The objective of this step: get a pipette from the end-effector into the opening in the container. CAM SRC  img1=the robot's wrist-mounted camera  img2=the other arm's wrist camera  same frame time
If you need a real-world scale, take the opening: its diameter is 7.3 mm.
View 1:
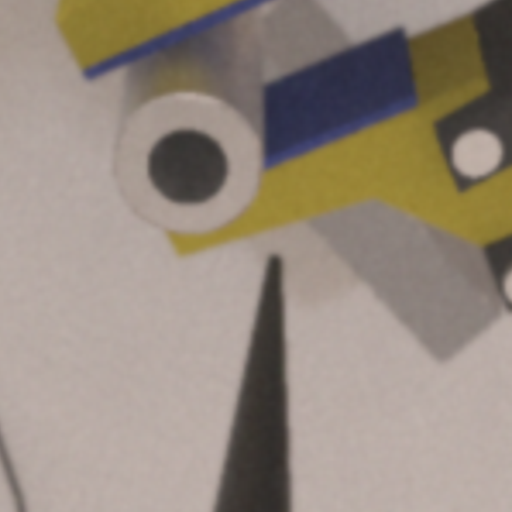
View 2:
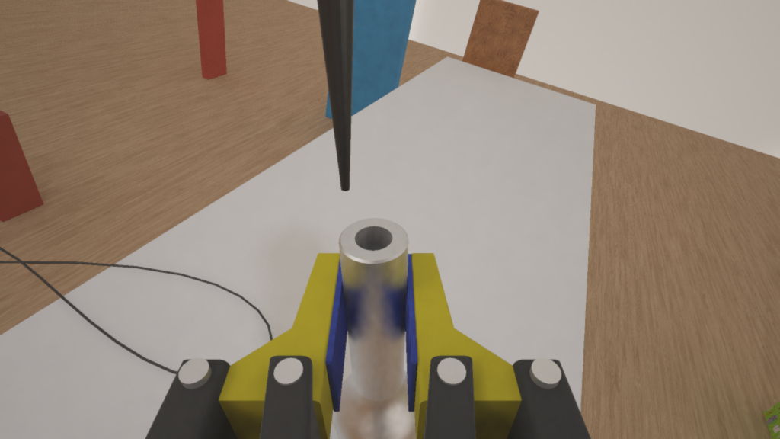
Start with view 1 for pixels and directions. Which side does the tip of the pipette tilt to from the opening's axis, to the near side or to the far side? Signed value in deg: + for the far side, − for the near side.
0
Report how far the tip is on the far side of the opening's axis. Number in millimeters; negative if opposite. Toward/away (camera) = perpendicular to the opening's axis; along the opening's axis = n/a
0
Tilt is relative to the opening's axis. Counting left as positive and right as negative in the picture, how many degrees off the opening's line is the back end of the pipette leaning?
3°
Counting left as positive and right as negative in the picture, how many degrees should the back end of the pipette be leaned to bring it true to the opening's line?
-3°
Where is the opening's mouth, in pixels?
(187,167)
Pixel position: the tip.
(274,261)
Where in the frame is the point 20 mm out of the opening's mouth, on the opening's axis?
(180,278)
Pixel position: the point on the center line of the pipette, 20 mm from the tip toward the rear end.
(263,391)
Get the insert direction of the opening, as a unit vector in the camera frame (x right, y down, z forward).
[0.00, -0.67, 0.74]
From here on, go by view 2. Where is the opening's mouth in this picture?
(373,237)
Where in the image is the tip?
(345,188)
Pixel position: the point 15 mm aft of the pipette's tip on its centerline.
(340,93)
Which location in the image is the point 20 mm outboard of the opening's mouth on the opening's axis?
(370,144)
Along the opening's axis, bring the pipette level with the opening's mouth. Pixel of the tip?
(351,262)
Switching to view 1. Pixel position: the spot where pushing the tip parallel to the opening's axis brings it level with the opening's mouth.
(274,175)
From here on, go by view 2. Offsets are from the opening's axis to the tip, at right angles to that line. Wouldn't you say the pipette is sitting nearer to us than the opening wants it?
Yes
